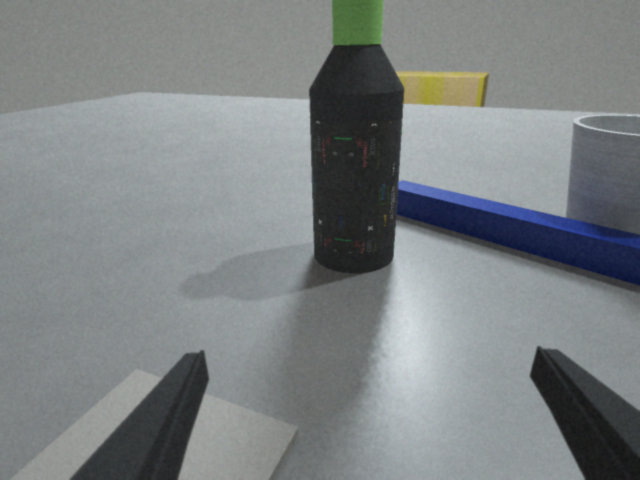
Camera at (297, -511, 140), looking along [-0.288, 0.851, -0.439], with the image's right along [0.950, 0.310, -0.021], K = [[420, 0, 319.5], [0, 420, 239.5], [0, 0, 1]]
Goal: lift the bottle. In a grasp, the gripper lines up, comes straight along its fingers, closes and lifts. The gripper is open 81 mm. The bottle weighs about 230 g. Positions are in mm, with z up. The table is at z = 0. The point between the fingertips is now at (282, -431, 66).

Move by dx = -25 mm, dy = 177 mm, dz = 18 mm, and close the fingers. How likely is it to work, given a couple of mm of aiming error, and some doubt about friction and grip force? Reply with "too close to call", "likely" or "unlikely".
unlikely
